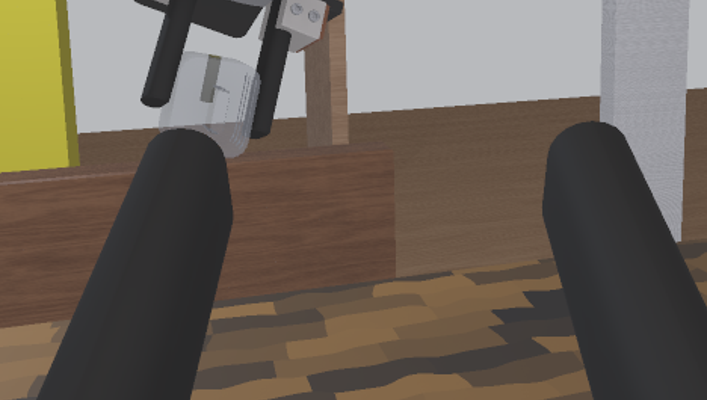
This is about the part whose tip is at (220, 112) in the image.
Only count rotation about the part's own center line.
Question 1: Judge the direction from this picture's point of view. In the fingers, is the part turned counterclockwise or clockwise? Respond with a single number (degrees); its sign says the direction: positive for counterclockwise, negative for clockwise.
10
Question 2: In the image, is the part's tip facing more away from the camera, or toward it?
Toward
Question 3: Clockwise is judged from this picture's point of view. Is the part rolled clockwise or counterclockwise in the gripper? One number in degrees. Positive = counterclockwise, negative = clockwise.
10
